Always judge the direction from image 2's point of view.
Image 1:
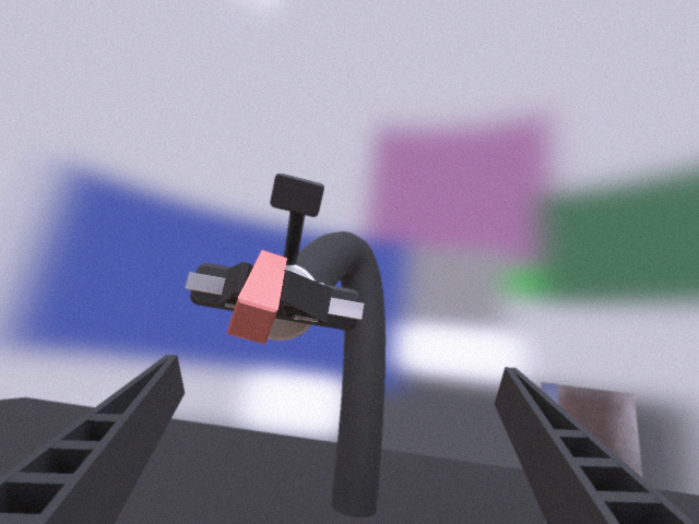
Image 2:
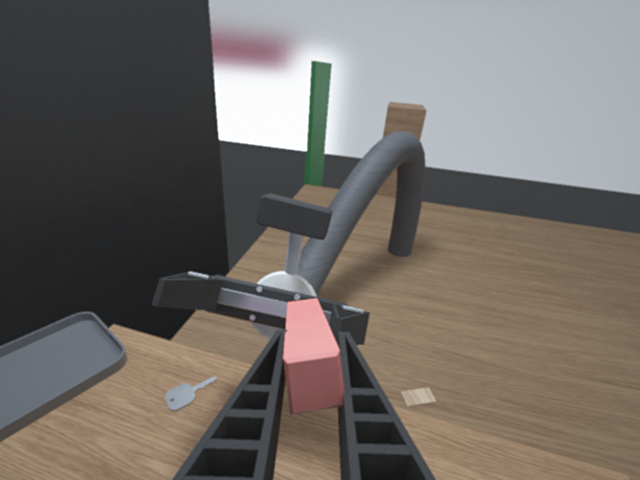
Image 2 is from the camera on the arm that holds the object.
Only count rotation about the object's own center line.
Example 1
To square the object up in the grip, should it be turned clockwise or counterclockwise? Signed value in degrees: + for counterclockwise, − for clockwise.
-9
